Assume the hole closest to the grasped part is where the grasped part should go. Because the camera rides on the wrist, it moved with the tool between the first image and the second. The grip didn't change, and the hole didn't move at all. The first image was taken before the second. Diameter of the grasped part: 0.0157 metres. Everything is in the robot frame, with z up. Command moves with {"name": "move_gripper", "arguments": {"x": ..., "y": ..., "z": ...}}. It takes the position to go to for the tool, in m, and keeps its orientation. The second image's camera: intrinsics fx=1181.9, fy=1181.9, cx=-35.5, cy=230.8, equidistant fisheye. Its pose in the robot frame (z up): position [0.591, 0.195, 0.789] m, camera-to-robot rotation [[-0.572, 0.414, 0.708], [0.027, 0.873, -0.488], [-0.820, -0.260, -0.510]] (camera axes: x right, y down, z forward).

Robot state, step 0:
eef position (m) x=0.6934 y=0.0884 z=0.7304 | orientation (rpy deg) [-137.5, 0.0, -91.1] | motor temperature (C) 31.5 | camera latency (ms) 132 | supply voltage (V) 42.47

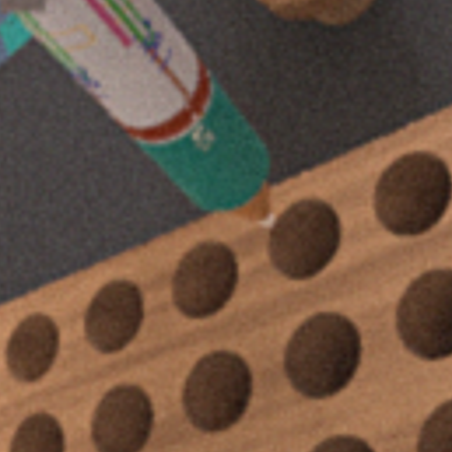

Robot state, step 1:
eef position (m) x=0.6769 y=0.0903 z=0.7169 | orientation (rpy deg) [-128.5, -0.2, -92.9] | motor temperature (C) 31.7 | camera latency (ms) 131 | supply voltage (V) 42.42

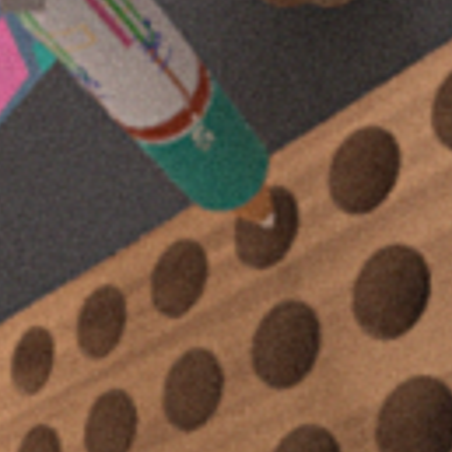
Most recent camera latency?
131 ms
